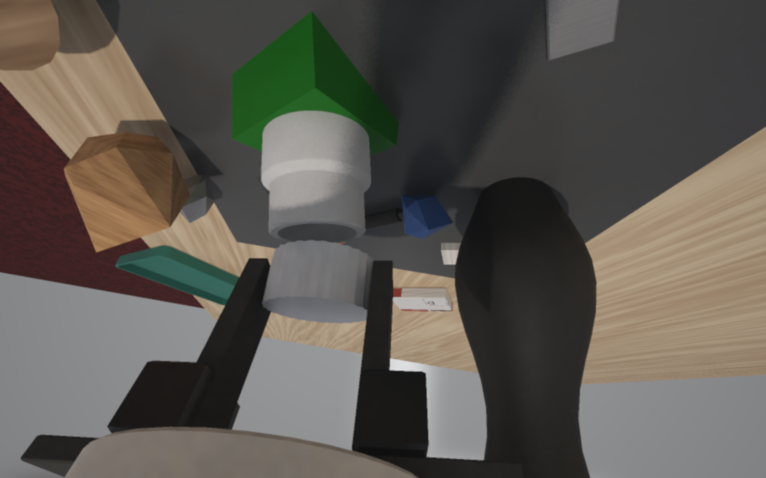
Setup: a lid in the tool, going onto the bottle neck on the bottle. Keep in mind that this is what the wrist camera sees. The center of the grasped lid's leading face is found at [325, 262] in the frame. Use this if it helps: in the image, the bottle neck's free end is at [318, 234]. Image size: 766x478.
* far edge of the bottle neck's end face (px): [318, 244]
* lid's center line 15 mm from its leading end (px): [320, 296]
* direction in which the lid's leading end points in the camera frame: [0.06, -0.90, 0.44]
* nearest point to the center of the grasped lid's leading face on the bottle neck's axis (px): [318, 255]
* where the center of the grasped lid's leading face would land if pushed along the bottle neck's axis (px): [325, 242]

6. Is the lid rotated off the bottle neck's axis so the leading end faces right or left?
right

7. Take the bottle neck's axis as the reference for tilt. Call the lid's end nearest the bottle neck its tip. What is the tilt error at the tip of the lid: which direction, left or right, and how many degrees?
Right, 8°

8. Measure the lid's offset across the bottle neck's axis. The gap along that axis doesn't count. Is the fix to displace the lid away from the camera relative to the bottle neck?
No

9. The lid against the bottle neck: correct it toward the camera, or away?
toward the camera

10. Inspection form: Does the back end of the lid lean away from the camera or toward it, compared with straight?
The back end leans 11° toward the camera.

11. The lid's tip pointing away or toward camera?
away
